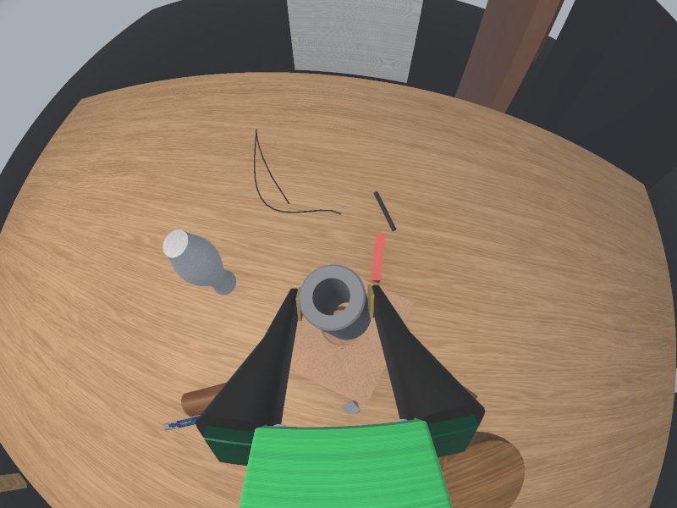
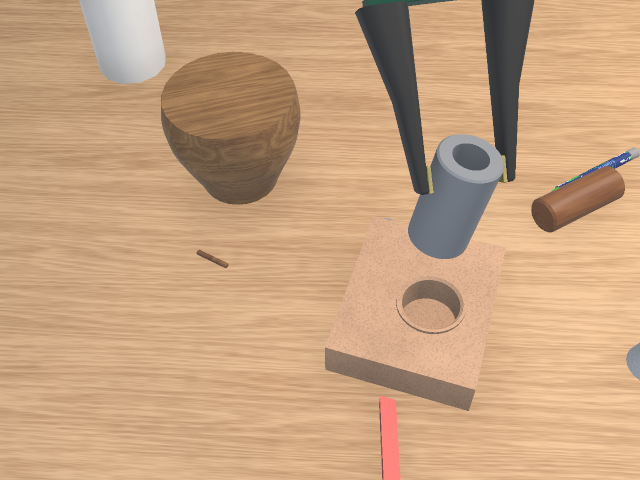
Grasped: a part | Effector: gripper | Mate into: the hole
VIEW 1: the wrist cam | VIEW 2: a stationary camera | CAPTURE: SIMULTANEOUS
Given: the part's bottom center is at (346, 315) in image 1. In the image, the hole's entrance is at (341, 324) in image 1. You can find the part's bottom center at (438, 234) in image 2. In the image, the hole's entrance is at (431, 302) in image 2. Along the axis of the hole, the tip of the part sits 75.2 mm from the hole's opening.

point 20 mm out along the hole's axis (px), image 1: (341, 322)
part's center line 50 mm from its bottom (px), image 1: (336, 303)
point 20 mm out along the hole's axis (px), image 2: (434, 286)
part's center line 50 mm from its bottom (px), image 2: (461, 180)
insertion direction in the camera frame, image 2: [0.02, 0.62, 0.78]
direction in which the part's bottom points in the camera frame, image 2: [-0.14, 0.63, 0.76]
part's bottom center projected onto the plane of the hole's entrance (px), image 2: (426, 300)
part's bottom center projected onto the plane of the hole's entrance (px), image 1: (344, 326)

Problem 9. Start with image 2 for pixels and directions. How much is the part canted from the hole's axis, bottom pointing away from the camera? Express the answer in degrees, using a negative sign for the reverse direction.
-3.2

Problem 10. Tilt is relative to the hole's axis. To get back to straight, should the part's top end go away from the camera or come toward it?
Toward

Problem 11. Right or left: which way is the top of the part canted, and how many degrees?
Right, 8.7 degrees

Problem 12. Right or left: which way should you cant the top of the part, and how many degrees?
Left, 8.7 degrees

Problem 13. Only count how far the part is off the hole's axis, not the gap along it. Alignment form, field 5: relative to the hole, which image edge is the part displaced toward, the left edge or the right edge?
Left edge

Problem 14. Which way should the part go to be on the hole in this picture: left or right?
right

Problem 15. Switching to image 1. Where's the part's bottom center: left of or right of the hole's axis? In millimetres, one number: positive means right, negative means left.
3.2

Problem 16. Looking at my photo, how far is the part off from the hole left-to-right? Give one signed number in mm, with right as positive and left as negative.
+3.2 mm

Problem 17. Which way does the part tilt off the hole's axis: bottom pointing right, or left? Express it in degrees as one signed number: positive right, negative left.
9.2
